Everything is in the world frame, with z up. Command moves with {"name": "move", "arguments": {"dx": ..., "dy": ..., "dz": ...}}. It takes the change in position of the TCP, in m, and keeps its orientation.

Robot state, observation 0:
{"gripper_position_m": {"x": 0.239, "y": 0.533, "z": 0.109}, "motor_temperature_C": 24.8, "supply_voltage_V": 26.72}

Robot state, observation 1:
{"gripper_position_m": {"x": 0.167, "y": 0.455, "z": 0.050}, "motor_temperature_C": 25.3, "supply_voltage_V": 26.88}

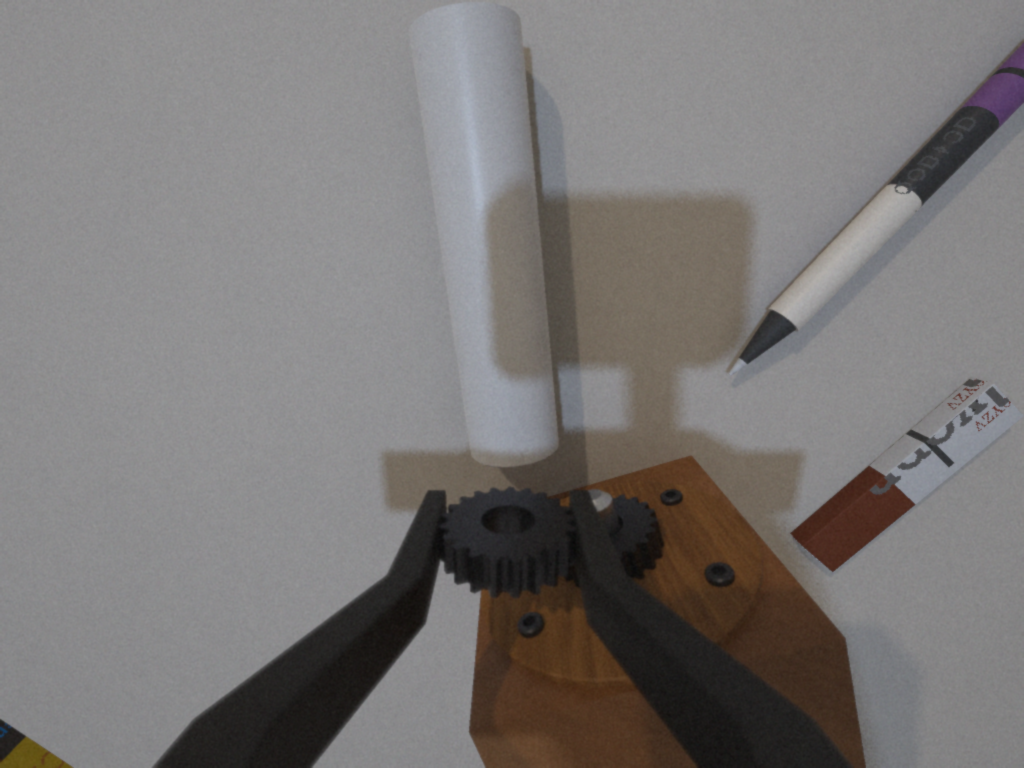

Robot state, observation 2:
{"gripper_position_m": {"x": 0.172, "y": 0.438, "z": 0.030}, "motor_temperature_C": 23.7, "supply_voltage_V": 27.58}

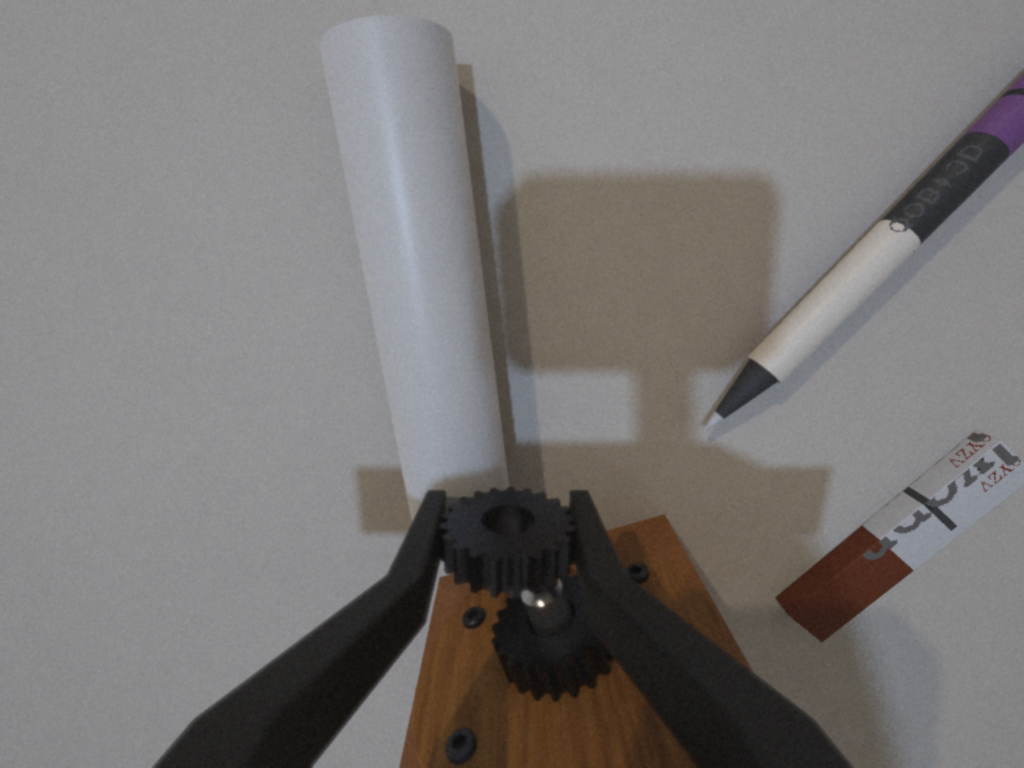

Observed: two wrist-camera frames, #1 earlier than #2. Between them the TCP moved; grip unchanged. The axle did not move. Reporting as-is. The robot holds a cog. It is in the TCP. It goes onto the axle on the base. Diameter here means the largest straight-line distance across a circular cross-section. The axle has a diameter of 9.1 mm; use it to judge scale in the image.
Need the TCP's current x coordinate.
0.172

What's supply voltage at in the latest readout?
27.58 V
